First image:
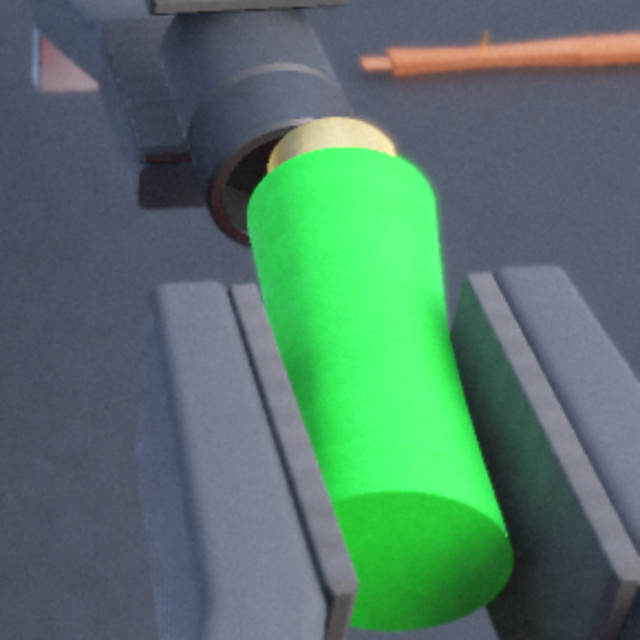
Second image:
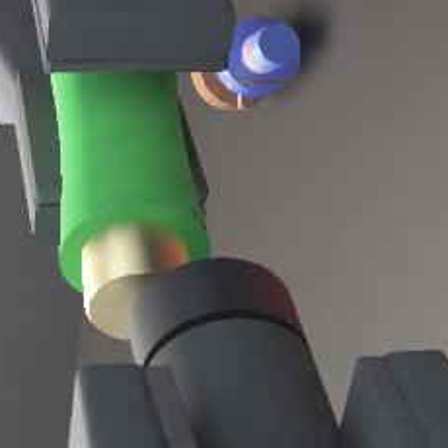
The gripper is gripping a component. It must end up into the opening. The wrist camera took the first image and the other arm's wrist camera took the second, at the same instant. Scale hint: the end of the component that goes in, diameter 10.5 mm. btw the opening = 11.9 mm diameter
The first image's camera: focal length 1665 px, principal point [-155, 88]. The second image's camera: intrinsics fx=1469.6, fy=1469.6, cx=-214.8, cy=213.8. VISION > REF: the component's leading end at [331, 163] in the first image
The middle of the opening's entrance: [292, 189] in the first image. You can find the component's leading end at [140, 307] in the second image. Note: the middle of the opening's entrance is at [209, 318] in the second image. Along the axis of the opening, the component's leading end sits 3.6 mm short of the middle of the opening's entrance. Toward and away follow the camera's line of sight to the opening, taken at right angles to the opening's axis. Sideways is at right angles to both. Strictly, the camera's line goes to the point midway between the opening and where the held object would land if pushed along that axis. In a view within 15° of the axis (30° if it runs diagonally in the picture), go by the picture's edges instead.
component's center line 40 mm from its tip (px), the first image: [392, 552]
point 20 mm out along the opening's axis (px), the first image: [356, 347]
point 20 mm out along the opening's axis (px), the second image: [173, 194]
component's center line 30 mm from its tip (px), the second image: [116, 102]
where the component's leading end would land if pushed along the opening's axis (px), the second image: [146, 332]
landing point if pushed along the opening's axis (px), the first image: [319, 137]

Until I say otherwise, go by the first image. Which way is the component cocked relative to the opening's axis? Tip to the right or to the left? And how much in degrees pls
right, 9 deg

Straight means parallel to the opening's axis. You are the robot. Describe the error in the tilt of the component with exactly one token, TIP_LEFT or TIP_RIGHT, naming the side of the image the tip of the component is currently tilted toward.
TIP_RIGHT

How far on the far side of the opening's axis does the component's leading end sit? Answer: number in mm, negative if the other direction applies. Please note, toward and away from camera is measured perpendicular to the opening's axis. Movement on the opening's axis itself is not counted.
-4.5

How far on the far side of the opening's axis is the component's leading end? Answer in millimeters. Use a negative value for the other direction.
-4.5
